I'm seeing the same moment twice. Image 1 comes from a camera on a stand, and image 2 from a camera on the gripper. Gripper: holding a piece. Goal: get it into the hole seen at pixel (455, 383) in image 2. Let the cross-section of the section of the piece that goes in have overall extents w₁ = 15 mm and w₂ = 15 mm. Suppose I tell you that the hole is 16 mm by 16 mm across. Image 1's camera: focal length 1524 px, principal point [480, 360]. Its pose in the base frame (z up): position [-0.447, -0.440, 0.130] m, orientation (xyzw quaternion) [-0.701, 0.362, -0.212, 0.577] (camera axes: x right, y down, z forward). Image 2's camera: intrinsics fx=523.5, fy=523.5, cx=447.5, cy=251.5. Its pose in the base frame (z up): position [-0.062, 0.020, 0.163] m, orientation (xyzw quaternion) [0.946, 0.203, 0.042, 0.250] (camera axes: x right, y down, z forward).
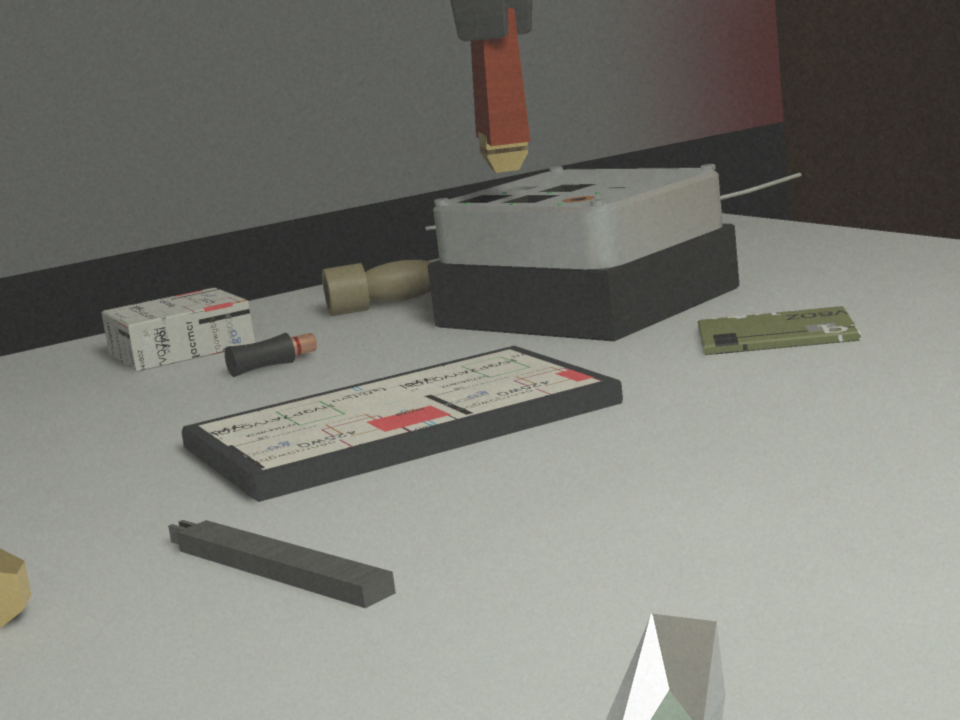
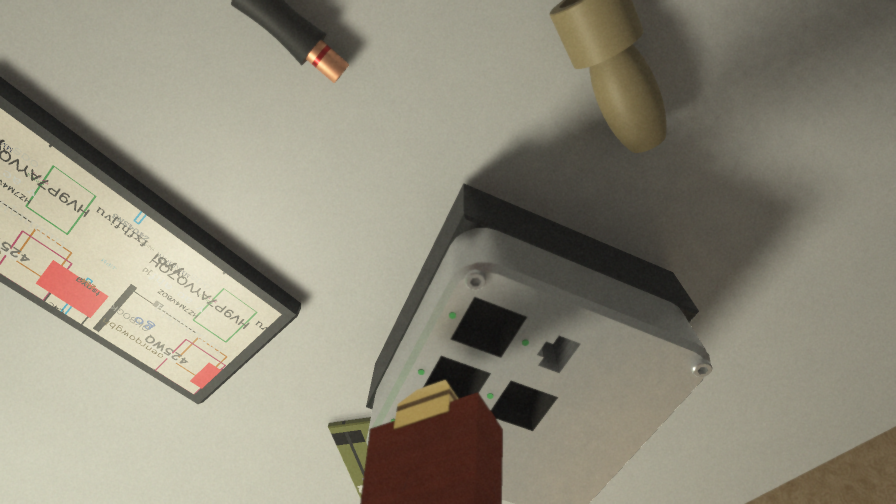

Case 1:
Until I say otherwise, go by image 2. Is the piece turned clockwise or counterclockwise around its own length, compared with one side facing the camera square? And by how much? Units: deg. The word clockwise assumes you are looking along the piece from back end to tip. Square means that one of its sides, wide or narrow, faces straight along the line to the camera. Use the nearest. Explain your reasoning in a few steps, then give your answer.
Across its tip, its midline runs from [424, 400] to [452, 390]
Square to the camera, that would run from [422, 394] to [454, 396]
So it's rolled about 31° counterclockwise
=> 31° counterclockwise
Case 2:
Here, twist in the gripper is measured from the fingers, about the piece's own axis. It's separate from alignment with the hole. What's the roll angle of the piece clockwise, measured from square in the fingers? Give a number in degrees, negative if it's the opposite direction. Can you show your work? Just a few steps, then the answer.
Across its tip, its midline runs from [424, 400] to [452, 390]
Square in the fingers, that would run from [422, 394] to [454, 395]
So it's rolled about 28° counterclockwise
=> -28
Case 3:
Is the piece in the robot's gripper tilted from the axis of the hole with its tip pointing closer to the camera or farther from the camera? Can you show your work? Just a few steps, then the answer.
Tip at [438, 395]
30 mm back along its center line: [431, 498]
If it were straight, that would be at [433, 495]
The difference has a component of 3.0 px farther from the camera
At about 2.93 px/mm, that's 3.0 / 2.93 = 1.0 mm
Its back end leans asin(1.0 / 30) = 2° that way, so its tip points closer to the camera
=> Closer
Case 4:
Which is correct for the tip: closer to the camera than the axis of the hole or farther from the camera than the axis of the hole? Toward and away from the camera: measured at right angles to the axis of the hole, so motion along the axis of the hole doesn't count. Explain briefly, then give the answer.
Image 2: tip at [438, 395], hole at [455, 383]
Image 1: tip at [505, 169], hole at [530, 199]
Let g be the gap along the axis, d the offset away from image 2's camera, and s the offset to the right in image 2
s ≈ -4.5 mm
In image 2 it looks 3.2 mm out along the axis: 0.69 g + 0.73 d + 0.01 s = 3.2
In image 1 it looks 11.6 mm out along the axis: 0.99 g - 0.04 d + 0.14 s = 11.6
Solving: g = 12.1 mm, d = -7.0 mm
=> Closer
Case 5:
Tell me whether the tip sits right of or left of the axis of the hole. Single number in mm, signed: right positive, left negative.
-4.5
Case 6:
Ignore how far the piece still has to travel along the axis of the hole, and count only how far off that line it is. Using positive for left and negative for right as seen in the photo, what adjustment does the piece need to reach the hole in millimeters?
-4.5 mm
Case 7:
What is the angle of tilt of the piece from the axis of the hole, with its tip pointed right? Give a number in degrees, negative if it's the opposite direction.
+1
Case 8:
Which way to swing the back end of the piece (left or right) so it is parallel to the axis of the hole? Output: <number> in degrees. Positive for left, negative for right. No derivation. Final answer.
-1
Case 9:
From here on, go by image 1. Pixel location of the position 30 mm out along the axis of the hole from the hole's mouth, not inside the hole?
[521, 117]
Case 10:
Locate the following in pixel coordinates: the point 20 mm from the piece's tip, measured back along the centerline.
[500, 115]
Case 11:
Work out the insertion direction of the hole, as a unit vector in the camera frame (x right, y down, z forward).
[0.12, 0.96, 0.24]
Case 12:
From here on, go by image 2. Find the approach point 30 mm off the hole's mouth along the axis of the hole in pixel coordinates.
[453, 469]
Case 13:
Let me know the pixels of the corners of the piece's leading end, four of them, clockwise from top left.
[416, 389], [445, 379], [459, 400], [432, 410]
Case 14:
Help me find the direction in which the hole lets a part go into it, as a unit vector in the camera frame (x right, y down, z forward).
[0.02, -0.49, 0.87]
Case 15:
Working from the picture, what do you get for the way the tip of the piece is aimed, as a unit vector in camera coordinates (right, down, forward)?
[0.04, -0.52, 0.85]
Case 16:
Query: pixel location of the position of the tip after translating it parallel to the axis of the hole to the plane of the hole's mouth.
[440, 364]
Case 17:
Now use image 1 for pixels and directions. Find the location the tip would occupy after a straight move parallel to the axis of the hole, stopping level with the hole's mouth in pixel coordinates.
[509, 202]
